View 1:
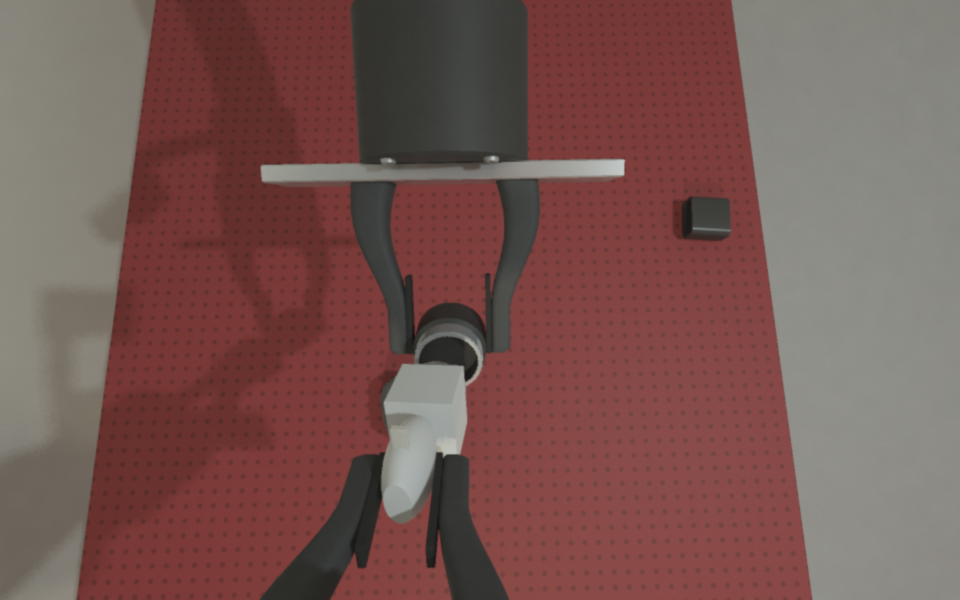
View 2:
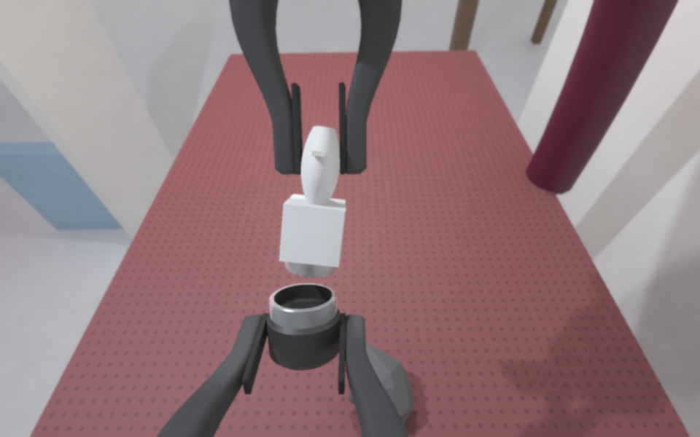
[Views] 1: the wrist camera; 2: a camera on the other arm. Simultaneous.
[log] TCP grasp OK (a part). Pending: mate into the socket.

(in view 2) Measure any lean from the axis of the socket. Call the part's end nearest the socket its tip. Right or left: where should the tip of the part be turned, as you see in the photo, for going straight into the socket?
right

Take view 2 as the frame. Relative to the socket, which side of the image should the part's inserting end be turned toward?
Right

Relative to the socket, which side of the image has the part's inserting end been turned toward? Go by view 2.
Left

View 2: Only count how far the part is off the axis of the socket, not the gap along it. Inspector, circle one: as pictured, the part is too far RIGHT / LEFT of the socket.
Right

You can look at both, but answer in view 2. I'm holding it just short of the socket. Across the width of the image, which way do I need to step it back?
To the left.

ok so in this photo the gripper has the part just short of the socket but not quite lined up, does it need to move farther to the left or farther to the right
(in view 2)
farther to the left

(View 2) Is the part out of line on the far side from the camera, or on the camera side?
On the far side from the camera, 1.9 mm.

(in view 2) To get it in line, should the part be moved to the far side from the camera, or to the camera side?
To the camera side, 1.9 mm.
